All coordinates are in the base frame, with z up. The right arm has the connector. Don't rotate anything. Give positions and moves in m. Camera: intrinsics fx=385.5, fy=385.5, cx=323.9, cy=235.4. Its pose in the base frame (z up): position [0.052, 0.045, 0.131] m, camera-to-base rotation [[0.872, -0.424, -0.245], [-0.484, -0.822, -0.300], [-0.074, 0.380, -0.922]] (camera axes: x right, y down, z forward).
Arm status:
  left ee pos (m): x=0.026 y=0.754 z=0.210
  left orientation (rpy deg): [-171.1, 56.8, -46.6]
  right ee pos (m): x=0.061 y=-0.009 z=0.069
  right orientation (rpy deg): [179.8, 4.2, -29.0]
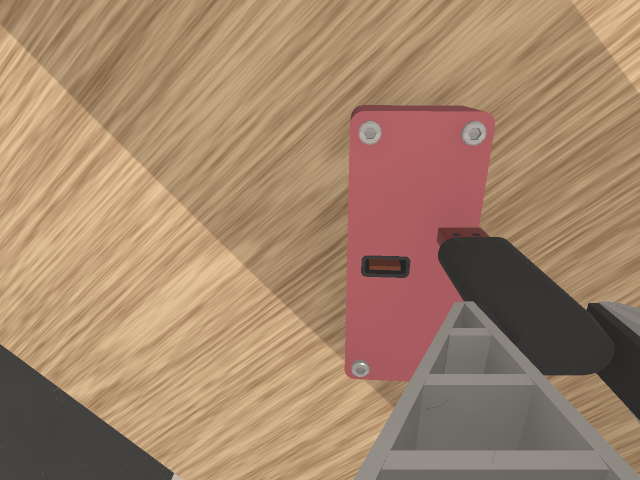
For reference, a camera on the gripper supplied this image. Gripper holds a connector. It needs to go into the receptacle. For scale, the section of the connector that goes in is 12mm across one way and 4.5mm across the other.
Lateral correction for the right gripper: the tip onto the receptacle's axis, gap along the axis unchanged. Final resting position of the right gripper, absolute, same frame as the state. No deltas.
x=0.038 y=-0.011 z=0.069
